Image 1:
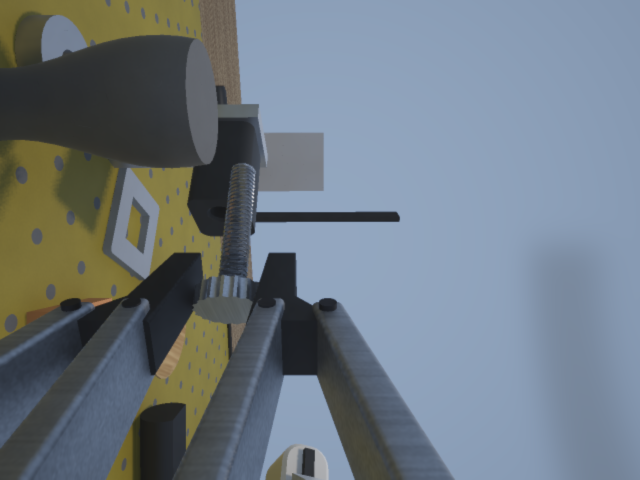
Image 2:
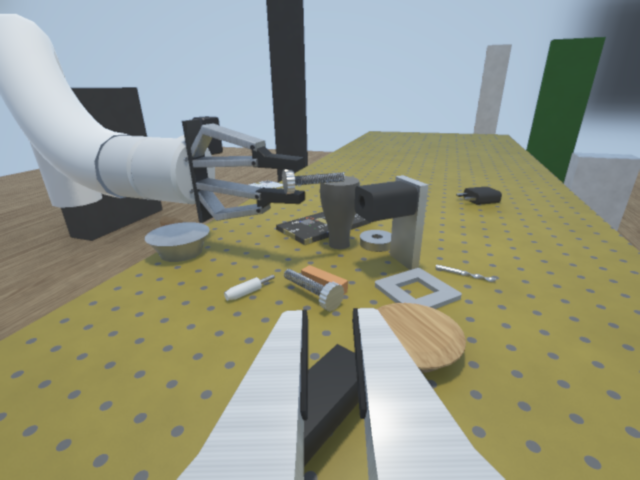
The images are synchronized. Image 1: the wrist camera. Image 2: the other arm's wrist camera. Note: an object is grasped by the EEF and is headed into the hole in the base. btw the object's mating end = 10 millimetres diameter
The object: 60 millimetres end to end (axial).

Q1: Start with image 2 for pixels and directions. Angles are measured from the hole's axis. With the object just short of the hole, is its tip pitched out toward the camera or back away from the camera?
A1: Out toward the camera
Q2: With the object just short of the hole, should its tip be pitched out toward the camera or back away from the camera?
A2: Back away from the camera
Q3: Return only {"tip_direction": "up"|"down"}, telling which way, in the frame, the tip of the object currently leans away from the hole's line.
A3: {"tip_direction": "down"}
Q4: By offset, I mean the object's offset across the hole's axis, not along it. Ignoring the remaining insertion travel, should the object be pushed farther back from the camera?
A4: No.
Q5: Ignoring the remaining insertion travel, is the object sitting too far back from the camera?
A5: Yes.
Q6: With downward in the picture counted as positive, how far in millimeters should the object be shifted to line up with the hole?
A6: +26.3 mm
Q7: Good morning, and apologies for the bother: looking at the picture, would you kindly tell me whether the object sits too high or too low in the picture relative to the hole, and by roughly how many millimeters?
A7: Too high, by 26.3 mm
